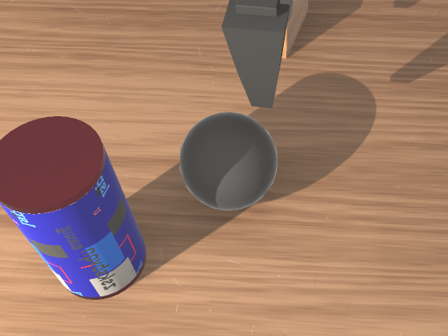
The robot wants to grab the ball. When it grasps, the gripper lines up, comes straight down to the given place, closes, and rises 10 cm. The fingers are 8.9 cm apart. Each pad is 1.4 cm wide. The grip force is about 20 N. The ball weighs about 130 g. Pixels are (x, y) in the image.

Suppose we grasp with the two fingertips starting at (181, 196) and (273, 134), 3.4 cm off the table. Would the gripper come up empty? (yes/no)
no
